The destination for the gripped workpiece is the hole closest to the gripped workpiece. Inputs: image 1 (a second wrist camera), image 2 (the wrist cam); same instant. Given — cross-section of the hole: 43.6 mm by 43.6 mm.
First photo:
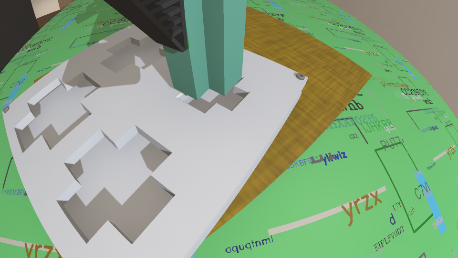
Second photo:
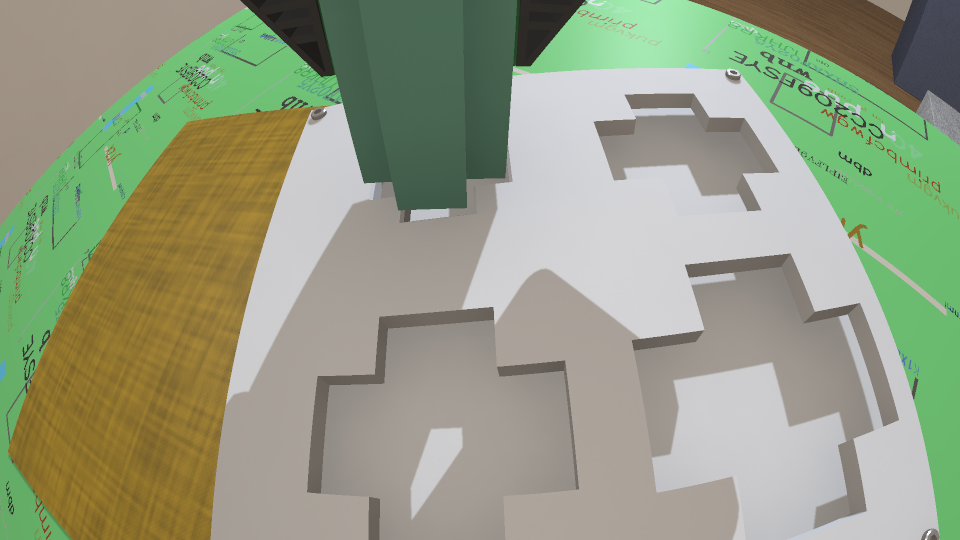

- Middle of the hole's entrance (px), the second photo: (439, 165)
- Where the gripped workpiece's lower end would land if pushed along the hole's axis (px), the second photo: (439, 175)
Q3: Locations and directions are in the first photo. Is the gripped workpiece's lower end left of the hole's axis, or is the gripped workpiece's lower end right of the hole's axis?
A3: Left
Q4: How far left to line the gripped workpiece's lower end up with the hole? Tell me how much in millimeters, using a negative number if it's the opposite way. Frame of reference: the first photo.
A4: -4
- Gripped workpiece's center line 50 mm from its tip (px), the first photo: (199, 0)
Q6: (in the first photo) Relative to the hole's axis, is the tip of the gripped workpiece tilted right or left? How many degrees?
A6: Right, 5 degrees
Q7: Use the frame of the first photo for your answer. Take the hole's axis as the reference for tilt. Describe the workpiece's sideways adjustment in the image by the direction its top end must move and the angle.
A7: Right, 5°
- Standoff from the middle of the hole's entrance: 8 mm
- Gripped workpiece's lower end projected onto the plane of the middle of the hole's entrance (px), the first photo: (206, 83)
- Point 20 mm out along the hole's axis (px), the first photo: (213, 60)
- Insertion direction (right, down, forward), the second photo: [0.13, 0.53, 0.84]
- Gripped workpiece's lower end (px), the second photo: (434, 158)
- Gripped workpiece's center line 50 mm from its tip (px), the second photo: (421, 4)
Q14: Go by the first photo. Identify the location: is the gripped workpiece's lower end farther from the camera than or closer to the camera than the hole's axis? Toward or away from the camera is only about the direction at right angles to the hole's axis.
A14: Farther
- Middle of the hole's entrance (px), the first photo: (212, 85)
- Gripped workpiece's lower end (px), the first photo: (206, 74)
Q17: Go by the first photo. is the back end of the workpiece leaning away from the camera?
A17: no
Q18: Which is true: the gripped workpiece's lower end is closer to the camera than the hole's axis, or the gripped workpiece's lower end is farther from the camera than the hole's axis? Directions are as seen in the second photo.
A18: Closer
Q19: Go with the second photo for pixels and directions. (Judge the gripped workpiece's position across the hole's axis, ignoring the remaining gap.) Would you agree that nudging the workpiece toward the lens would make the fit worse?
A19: Yes
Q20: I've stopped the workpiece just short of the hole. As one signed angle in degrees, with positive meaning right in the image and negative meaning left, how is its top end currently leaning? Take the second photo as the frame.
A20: 8°
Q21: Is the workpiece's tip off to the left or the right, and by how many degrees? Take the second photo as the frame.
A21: The left, 8°
